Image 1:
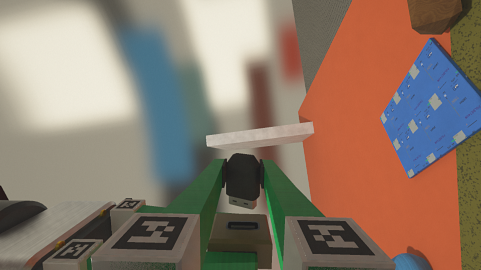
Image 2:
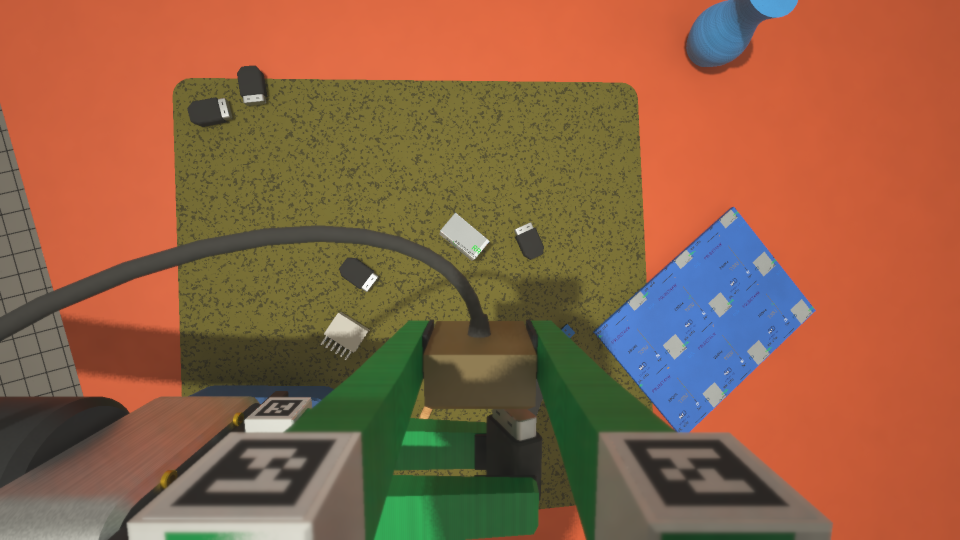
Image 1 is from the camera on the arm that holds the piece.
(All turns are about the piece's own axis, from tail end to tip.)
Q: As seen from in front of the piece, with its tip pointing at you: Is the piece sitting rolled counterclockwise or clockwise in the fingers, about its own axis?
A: Counterclockwise

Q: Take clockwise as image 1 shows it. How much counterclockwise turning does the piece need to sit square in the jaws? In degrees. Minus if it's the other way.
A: +25

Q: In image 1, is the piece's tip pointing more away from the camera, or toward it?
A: Away
